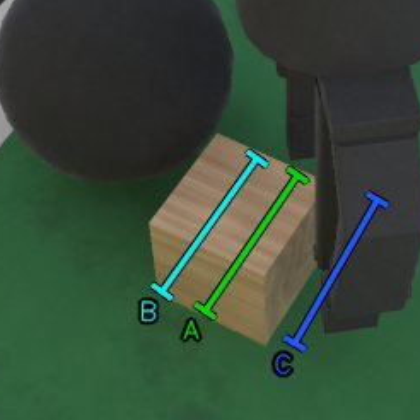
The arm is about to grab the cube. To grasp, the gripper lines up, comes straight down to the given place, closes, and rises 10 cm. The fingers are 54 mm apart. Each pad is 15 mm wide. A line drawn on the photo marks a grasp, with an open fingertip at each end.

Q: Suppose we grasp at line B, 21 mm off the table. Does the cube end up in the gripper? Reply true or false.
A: true
